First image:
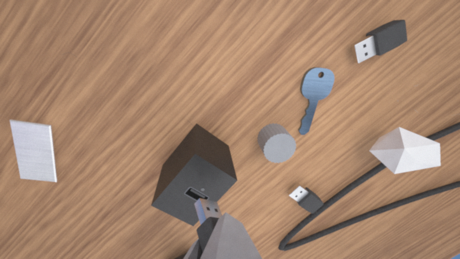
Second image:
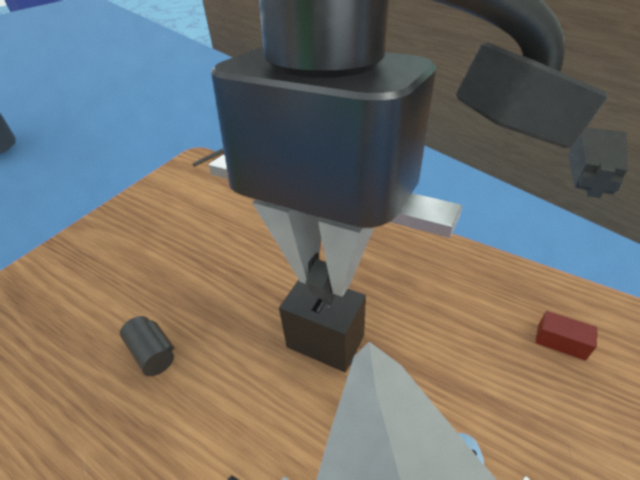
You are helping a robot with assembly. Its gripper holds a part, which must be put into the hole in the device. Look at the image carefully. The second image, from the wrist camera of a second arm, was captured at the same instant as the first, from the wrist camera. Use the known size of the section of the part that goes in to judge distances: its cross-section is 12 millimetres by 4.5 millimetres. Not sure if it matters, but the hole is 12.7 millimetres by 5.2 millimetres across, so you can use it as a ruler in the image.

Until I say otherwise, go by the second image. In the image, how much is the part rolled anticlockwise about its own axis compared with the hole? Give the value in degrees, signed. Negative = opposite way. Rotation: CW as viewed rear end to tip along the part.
0.0
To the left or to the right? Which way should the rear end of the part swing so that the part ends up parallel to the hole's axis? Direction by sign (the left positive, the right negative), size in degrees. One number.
-11.1
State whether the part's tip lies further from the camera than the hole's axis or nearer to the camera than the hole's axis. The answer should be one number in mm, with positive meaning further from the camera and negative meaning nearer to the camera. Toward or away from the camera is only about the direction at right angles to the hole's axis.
-3.8
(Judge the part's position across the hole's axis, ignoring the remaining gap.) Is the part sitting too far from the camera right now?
No
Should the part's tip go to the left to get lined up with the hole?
yes
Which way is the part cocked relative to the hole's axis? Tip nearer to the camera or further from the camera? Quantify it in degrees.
17.7° further
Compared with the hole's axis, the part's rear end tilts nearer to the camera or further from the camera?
nearer
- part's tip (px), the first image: (205, 202)
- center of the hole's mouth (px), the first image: (196, 195)
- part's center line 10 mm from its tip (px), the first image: (212, 220)
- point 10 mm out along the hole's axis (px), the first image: (196, 208)
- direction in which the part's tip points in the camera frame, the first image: [-0.36, -0.60, 0.72]
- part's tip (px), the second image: (331, 294)
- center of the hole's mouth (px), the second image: (320, 303)
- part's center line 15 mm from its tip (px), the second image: (325, 284)
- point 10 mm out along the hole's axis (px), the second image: (319, 292)
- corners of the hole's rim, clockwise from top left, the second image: (321, 294), (329, 297), (319, 313), (310, 310)
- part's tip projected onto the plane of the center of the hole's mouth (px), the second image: (332, 308)
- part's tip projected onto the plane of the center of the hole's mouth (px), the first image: (205, 186)
